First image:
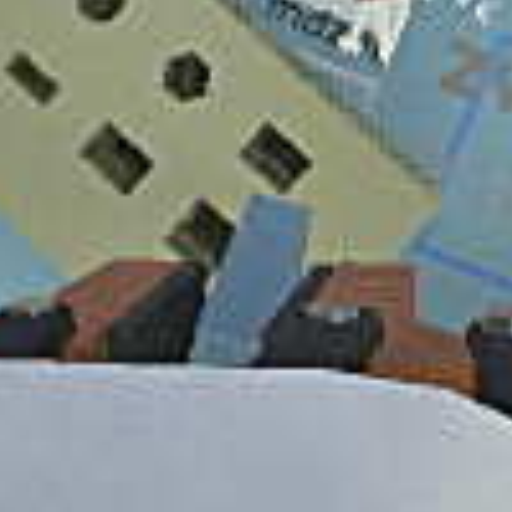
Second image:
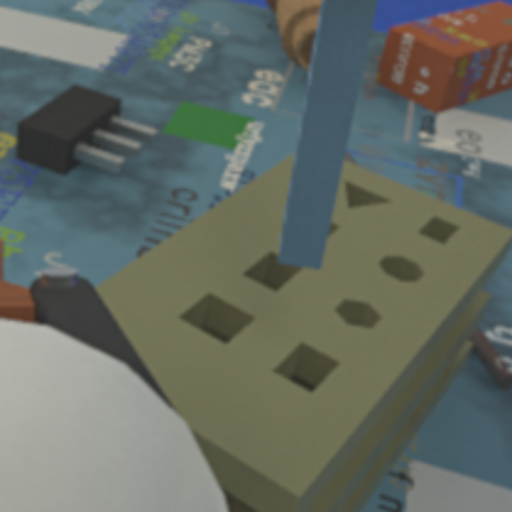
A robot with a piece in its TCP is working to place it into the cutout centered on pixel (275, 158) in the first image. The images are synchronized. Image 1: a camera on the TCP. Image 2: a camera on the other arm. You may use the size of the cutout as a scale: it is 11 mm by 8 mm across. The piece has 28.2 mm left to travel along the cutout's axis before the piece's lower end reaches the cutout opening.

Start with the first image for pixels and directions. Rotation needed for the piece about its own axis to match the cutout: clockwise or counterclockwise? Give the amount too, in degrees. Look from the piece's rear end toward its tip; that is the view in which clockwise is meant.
Clockwise, 26 deg
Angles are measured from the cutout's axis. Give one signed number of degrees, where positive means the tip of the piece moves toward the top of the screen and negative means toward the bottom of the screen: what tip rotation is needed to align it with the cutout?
-4
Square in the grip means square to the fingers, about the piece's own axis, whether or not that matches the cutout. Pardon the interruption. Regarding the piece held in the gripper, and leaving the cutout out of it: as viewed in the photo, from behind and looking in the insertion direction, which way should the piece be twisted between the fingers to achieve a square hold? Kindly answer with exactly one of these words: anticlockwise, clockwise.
anticlockwise
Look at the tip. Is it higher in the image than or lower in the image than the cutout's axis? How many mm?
Lower, 8 mm
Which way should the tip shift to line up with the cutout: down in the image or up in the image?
Up
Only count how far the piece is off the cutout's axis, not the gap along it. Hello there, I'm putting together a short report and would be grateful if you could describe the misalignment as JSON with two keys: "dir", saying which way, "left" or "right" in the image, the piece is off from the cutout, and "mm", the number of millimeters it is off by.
{"dir": "right", "mm": 4}
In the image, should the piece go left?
Yes
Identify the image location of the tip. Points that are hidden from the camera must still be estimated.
(276, 220)
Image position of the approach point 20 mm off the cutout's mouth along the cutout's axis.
(259, 166)
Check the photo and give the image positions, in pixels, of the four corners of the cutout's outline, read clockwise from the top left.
(267, 120), (313, 162), (283, 196), (237, 154)
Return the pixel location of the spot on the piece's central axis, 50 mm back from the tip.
(256, 293)
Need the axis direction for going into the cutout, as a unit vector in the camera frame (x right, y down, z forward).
[-0.08, -0.06, 1.00]
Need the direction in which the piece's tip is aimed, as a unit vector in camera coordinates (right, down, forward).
[-0.16, -0.13, 0.98]
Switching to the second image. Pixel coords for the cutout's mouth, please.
(306, 366)
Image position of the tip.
(300, 248)
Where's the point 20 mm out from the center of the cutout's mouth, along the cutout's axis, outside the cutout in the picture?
(330, 277)
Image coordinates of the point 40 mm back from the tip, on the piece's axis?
(344, 21)
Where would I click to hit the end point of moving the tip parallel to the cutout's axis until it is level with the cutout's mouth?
(268, 380)
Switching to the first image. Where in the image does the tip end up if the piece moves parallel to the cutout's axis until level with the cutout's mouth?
(296, 202)
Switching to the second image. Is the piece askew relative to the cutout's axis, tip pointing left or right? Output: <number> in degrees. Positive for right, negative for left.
2
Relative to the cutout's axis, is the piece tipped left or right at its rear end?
Left
